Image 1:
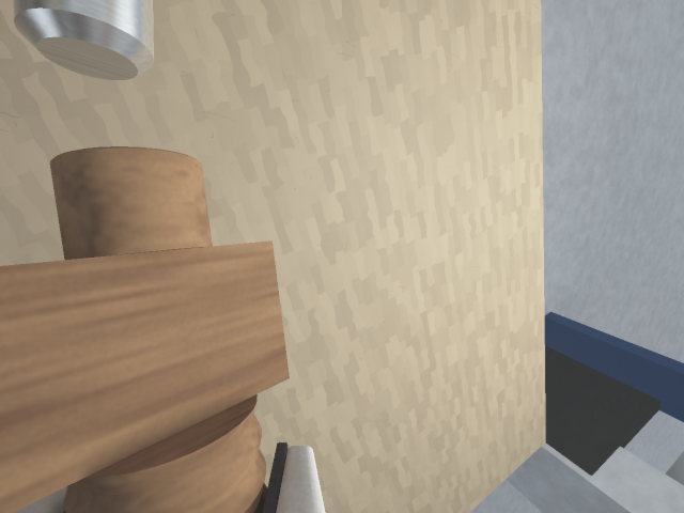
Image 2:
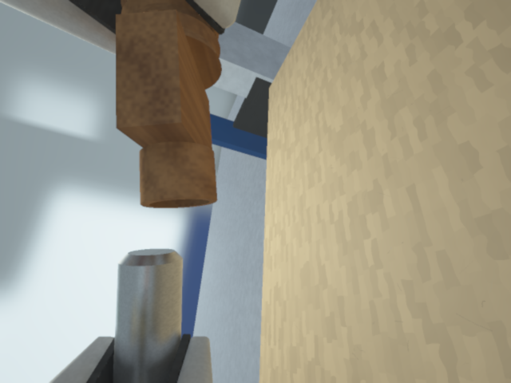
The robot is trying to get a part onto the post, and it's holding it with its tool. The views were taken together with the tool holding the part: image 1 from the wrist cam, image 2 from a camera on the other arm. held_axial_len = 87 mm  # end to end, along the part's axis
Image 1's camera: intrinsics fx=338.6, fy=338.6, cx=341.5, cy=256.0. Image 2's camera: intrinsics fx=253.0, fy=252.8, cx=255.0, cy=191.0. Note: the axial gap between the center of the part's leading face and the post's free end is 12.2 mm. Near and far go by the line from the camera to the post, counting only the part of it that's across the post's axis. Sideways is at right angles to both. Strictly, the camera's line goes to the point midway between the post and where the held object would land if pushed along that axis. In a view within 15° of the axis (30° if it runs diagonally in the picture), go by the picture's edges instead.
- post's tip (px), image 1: (91, 61)
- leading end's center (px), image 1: (133, 165)
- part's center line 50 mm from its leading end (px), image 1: (175, 464)
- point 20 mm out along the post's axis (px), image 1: (94, 209)
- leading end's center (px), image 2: (180, 203)
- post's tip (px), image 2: (152, 251)
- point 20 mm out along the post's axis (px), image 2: (154, 172)
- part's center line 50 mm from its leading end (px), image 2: (173, 44)
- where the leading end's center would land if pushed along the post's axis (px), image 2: (179, 247)
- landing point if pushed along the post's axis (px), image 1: (131, 87)
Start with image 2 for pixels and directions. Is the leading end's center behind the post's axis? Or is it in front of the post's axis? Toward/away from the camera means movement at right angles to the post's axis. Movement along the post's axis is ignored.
behind
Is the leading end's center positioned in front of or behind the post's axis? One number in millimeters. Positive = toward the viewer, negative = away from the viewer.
-4
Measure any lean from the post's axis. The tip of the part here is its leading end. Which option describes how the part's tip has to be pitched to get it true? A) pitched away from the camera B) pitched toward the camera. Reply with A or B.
A
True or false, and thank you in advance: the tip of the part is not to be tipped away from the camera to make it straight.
False
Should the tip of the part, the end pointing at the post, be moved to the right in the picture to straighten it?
No
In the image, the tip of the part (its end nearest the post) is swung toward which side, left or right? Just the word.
right
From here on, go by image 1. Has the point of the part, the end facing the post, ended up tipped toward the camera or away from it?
Away from it
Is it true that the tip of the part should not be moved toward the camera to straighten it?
No
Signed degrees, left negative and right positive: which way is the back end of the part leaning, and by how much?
+5.8°
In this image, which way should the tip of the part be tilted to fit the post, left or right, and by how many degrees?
Right, 5.8 degrees
